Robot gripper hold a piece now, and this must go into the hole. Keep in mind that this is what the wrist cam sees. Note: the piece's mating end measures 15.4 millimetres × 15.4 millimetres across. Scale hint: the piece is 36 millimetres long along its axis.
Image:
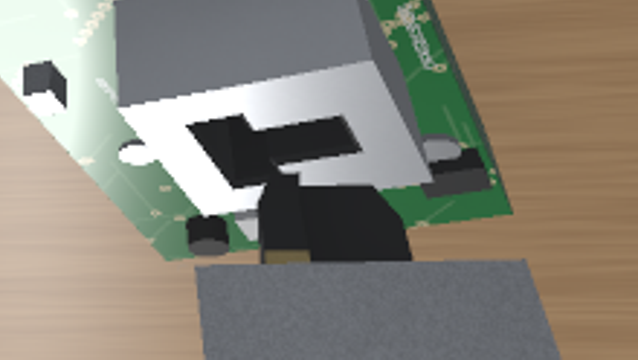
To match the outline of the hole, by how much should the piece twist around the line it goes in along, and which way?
Anticlockwise, 17°.

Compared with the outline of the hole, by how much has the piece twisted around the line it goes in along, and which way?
Clockwise, 17°.

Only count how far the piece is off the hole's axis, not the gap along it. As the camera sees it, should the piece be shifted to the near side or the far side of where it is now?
the far side

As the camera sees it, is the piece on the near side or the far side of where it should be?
the near side

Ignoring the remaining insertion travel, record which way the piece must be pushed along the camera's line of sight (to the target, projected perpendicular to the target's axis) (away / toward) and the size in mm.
Away, 5 mm

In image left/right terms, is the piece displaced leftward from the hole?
No

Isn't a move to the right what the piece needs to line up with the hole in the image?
No

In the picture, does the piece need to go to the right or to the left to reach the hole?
It needs to go to the left.
